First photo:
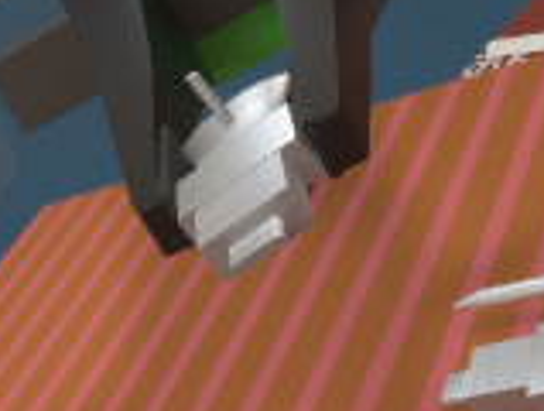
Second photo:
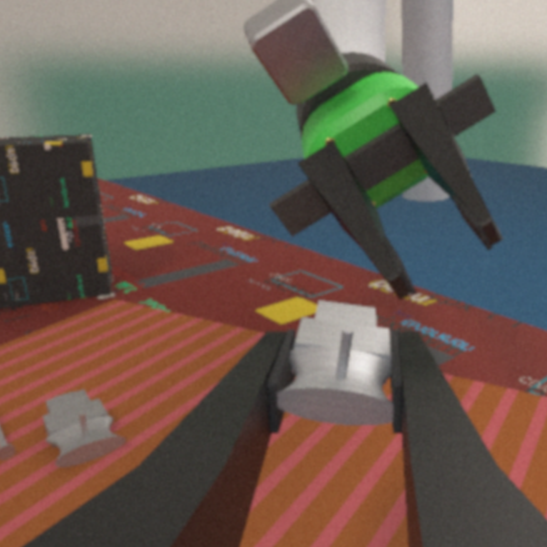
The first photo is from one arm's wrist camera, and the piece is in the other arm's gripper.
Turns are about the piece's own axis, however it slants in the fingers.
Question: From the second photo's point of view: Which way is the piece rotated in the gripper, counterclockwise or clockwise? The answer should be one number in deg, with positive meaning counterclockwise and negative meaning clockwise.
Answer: -8.8
